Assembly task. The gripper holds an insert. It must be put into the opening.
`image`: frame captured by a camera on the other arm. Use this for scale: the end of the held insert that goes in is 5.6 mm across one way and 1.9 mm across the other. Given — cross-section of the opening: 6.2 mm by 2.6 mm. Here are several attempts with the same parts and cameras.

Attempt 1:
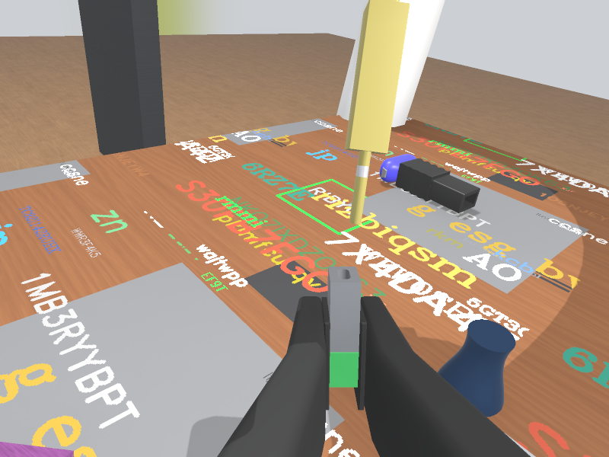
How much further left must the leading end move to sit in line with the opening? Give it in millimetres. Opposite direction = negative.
+2.0

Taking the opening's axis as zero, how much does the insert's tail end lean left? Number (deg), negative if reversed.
-7

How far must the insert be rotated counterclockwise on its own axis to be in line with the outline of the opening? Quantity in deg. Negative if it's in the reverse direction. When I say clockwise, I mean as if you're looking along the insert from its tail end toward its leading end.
-1

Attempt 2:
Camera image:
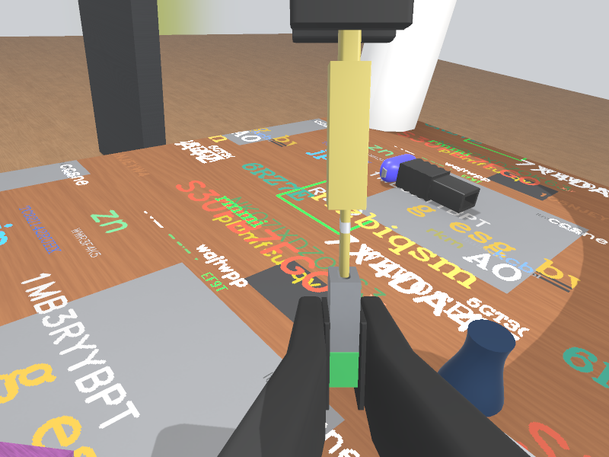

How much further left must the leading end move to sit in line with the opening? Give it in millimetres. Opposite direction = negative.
0.0

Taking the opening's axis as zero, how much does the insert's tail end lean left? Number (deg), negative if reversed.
0

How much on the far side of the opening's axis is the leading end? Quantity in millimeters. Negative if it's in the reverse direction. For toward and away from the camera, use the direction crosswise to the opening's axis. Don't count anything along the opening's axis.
0.0

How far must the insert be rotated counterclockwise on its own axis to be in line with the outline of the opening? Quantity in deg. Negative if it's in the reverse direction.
0

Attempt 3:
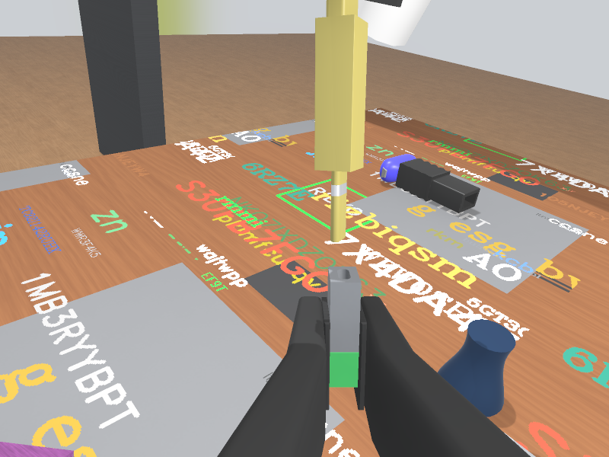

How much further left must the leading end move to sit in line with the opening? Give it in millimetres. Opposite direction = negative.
-1.3

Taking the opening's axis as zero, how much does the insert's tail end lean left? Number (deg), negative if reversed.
0

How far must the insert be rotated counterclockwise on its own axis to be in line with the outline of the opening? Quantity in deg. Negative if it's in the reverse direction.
+24

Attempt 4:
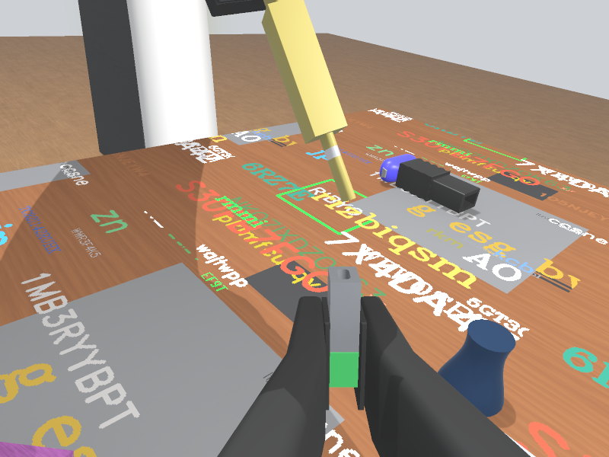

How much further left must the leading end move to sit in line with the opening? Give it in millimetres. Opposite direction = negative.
+0.7

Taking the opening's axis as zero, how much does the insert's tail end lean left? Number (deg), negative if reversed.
+21

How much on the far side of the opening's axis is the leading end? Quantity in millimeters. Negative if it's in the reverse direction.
+5.2

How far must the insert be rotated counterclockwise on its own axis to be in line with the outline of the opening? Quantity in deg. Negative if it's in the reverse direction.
-16

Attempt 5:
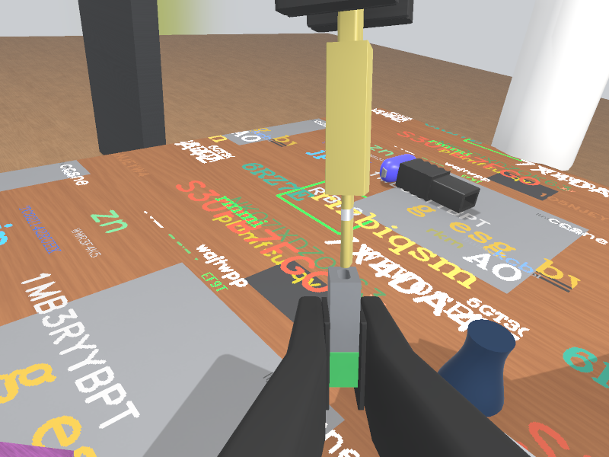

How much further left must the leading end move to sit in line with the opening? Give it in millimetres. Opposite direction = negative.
+0.5

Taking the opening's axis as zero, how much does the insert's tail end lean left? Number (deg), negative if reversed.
0

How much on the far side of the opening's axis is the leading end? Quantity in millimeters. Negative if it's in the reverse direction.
-3.2

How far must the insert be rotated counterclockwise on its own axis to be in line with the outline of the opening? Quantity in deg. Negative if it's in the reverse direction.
+15

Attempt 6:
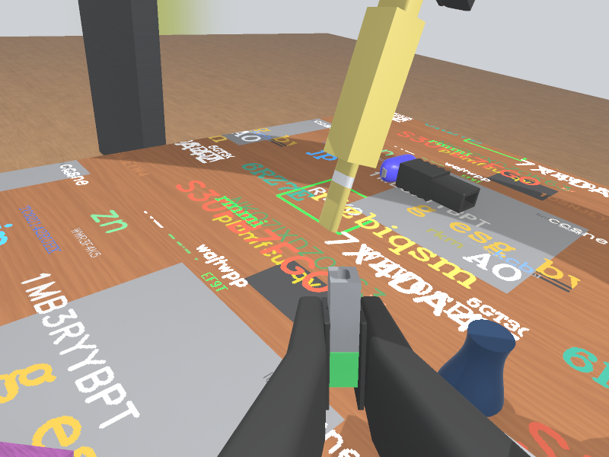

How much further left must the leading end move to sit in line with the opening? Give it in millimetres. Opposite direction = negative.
-3.6

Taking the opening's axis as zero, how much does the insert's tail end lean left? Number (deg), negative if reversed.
-17

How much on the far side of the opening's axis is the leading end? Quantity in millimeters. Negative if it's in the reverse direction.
-0.4

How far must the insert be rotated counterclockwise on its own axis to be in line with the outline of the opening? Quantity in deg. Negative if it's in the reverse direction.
-32

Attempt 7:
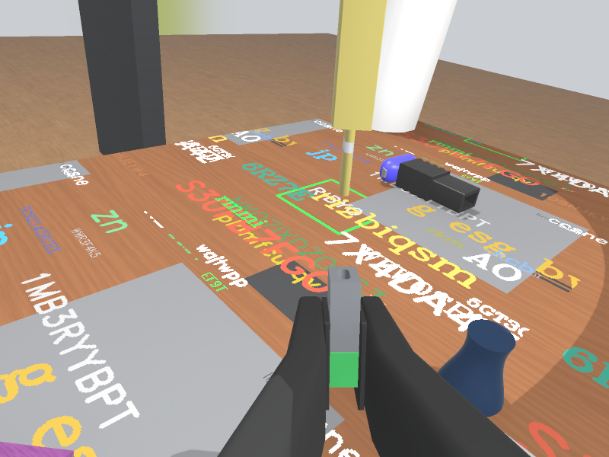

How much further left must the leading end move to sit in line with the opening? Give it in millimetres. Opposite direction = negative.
-0.4

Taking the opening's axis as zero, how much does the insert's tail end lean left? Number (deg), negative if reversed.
-4

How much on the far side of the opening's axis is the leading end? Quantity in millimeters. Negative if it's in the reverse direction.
+6.0

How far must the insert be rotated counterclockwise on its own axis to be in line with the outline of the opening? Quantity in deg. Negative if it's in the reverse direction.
0

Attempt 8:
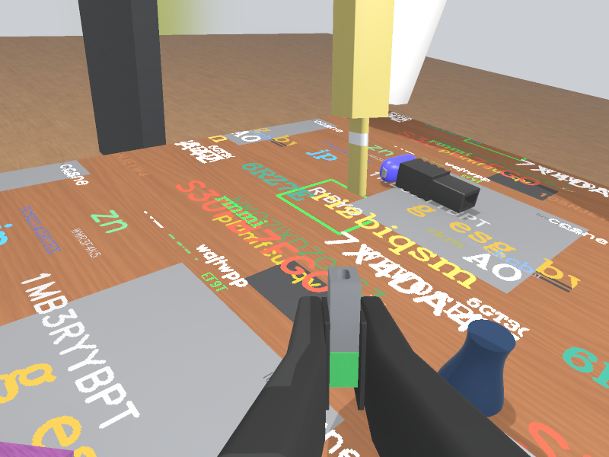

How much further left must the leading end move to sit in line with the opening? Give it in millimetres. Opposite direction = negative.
+2.1

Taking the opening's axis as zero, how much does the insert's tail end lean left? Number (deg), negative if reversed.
0

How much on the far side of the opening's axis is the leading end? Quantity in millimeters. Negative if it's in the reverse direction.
-2.6

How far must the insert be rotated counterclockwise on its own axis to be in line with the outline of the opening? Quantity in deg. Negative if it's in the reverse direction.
-23
